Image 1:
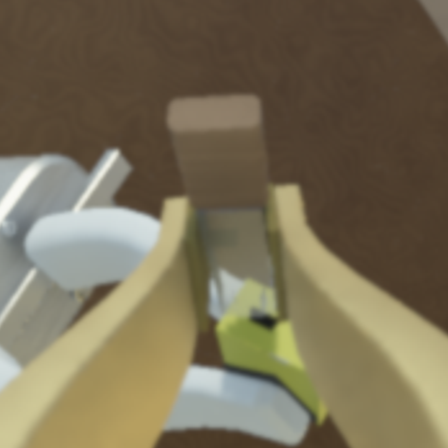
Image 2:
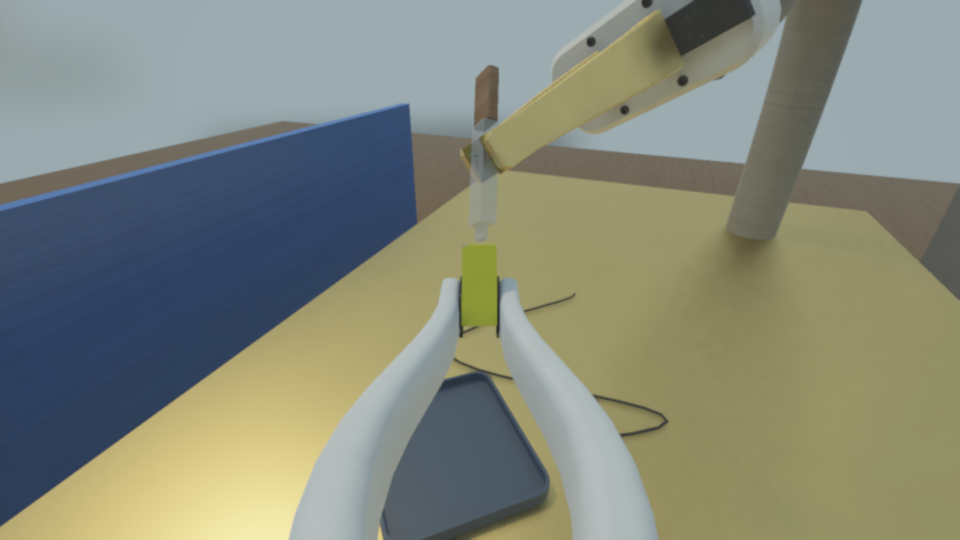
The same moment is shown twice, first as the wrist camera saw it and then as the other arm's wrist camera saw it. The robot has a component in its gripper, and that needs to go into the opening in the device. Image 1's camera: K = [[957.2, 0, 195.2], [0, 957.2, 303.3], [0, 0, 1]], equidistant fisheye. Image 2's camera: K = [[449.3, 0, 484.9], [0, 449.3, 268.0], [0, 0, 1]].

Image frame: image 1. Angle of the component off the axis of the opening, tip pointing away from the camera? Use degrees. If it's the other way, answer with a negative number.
2
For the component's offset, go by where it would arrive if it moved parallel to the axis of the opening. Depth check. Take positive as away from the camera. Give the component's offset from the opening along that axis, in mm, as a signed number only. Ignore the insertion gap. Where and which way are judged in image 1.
+1.0
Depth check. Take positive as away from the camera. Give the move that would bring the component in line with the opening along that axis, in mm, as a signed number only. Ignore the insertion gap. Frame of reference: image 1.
-1.0
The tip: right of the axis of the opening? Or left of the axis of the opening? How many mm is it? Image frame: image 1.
left, 2.0 mm
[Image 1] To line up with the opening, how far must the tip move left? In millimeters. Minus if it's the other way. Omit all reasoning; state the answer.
-2.0
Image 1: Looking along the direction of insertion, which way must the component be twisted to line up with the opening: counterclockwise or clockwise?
clockwise
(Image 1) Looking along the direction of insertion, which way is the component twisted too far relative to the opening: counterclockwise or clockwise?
counterclockwise
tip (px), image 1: (250, 310)
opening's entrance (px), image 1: (263, 319)
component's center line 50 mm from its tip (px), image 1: (225, 170)
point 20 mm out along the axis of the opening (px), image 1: (255, 270)
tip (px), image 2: (481, 240)
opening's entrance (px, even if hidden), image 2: (480, 248)
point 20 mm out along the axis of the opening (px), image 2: (480, 194)
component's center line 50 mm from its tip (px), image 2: (485, 108)
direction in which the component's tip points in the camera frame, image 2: [-0.03, 0.99, -0.17]
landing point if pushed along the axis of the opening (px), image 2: (481, 246)
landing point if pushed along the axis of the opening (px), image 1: (251, 316)
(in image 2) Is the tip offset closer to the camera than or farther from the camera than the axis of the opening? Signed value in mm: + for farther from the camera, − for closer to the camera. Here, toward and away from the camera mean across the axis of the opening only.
-2.2
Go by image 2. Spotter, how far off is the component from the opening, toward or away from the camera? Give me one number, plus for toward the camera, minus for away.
+2.2 mm
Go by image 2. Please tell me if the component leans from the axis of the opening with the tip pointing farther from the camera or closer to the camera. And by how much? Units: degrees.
closer, 1°
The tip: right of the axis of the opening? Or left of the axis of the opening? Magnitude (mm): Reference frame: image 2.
right, 0.4 mm
